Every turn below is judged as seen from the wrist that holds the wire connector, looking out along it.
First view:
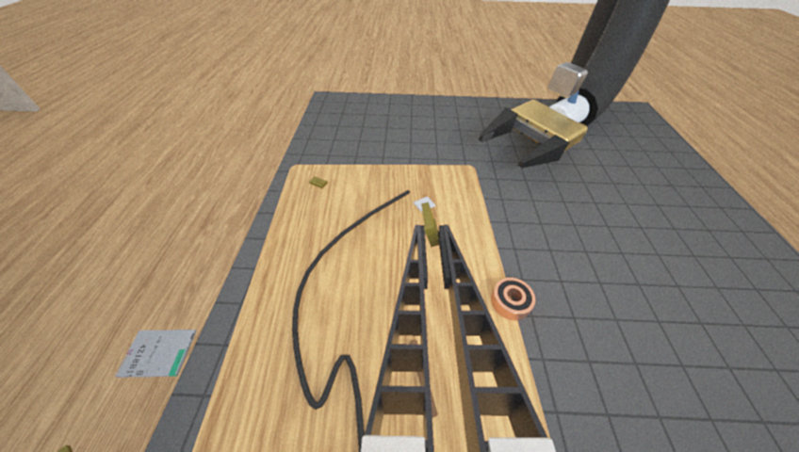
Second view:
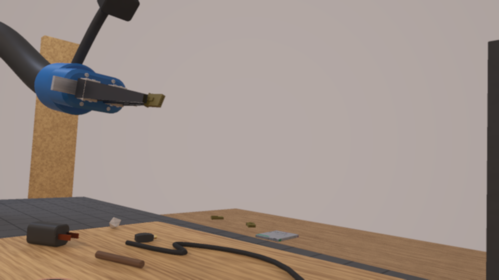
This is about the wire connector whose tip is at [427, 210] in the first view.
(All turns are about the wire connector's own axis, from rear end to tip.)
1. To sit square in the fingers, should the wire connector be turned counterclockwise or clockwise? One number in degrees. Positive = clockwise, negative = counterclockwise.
17

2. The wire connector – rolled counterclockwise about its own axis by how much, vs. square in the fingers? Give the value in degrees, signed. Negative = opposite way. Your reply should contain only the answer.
17
